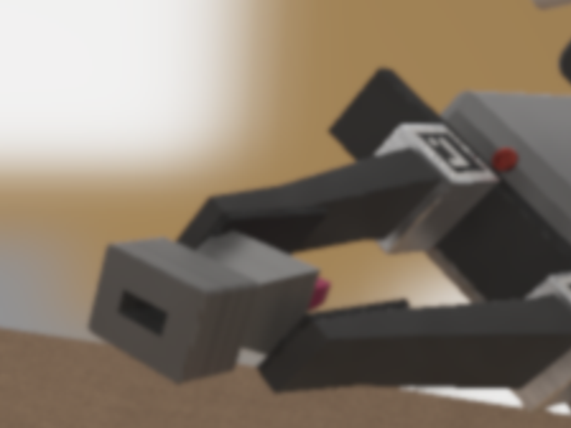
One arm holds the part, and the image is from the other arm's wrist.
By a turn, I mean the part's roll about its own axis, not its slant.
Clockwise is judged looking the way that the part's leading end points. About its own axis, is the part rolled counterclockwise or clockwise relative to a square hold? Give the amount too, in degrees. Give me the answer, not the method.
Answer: clockwise, 24°
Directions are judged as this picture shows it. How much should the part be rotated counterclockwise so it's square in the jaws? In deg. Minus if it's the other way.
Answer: -24
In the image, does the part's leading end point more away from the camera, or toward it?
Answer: toward
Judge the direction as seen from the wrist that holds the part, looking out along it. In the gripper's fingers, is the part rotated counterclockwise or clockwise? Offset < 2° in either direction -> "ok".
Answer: clockwise
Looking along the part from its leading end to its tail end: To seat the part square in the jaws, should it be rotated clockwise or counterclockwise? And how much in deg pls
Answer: clockwise, 24°
